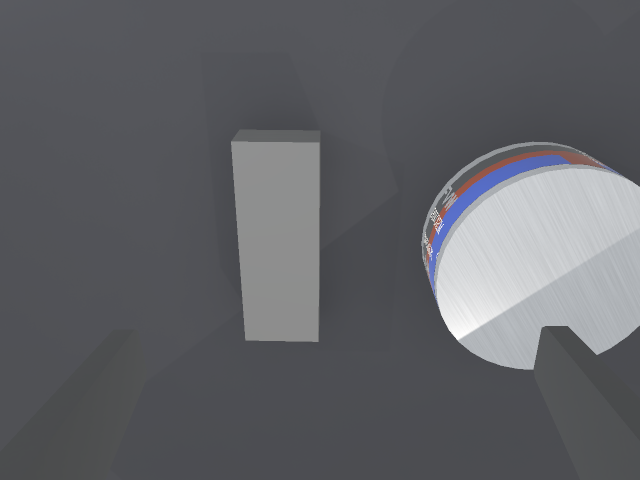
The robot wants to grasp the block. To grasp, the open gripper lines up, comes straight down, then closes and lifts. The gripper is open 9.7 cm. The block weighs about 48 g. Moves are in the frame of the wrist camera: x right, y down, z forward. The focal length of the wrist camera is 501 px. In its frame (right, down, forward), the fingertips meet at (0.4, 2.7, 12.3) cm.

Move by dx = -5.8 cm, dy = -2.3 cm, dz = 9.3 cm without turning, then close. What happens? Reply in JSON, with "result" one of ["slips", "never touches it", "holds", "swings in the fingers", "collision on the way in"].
{"result": "collision on the way in"}
